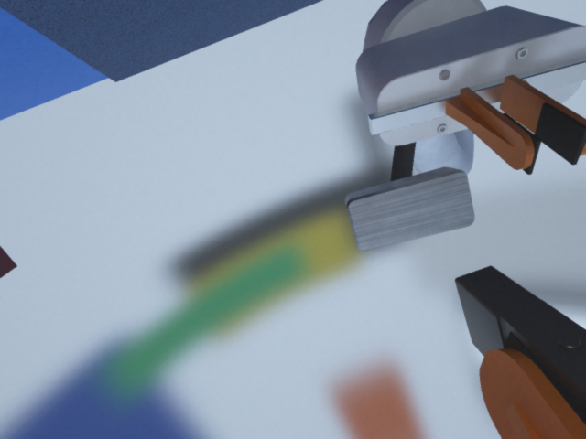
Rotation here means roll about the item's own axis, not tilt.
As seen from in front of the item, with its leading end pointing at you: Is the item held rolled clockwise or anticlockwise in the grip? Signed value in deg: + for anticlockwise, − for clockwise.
-19
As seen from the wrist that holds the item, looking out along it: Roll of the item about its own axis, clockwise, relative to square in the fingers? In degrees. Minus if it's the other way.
-19
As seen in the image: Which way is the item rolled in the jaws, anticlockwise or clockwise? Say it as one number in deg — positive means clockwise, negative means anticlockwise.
-19
